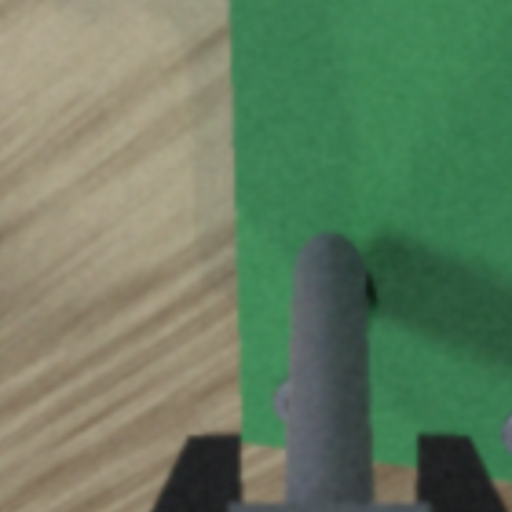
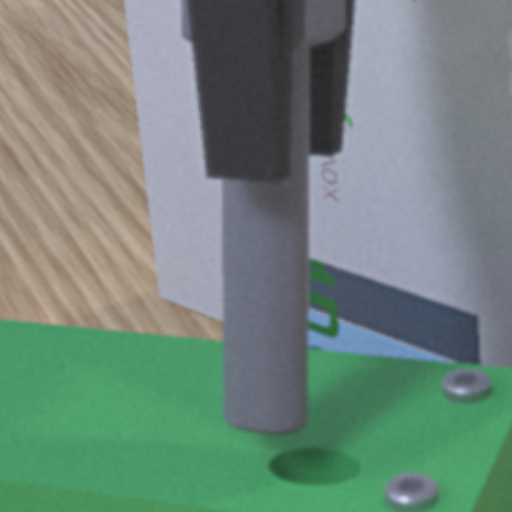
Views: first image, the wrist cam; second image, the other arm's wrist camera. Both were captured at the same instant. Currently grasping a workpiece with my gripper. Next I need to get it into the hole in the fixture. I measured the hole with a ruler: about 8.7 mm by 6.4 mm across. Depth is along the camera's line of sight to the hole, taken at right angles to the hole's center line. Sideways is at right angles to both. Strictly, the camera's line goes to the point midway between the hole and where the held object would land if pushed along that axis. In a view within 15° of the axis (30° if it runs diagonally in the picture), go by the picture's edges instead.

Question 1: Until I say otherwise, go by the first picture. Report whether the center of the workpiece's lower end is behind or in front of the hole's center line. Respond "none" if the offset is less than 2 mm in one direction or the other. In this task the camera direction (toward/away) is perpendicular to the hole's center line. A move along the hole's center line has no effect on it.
in front
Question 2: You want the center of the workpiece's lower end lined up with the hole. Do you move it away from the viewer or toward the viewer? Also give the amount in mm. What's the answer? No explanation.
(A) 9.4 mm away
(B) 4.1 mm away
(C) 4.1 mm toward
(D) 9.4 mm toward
B
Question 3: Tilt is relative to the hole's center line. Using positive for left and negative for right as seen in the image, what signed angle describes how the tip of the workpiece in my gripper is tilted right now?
13°
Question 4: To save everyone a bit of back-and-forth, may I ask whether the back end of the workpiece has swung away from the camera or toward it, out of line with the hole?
Toward
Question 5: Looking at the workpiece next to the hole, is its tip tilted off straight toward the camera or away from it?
Its tip is tilted off away from the camera.
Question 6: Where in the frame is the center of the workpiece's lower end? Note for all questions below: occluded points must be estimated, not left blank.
(329, 274)
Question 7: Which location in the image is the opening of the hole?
(339, 299)
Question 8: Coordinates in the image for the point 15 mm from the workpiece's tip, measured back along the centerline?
(329, 379)
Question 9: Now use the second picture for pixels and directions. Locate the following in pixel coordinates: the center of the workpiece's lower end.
(265, 426)
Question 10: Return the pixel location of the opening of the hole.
(314, 466)
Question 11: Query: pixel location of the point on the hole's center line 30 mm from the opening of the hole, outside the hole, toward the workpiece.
(288, 164)
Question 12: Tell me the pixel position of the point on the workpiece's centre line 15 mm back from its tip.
(265, 266)
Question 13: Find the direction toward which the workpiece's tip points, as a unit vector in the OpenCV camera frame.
[0.01, 0.98, 0.18]
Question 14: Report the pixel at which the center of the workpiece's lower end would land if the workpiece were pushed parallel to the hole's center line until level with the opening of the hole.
(269, 460)
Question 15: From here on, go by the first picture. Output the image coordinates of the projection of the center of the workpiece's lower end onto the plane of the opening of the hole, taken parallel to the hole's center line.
(340, 252)
